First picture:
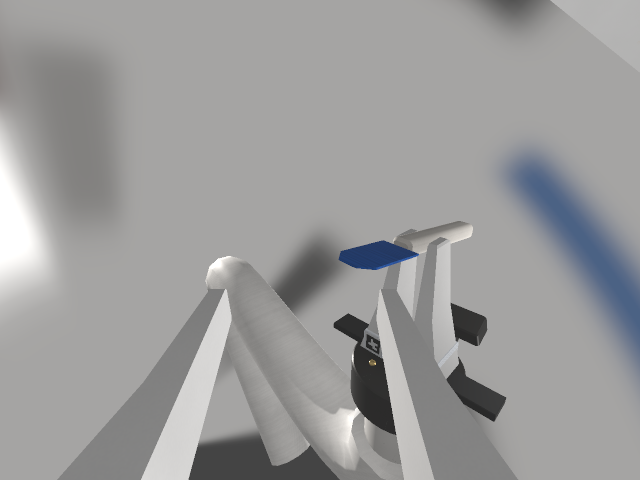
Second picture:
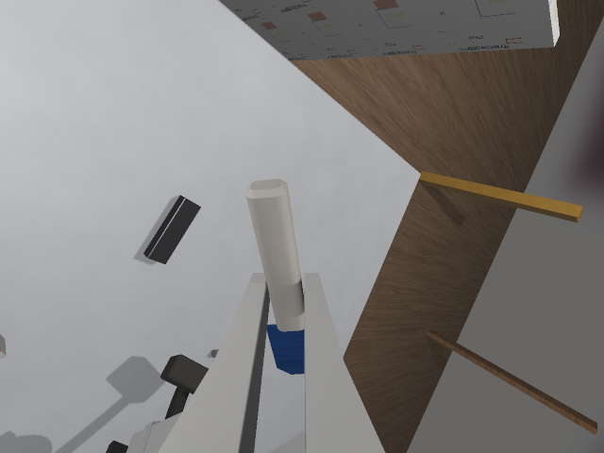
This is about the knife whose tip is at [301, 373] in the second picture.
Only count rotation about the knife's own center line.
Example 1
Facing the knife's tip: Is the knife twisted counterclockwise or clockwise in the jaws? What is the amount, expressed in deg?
0 deg

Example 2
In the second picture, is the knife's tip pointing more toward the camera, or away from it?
Away
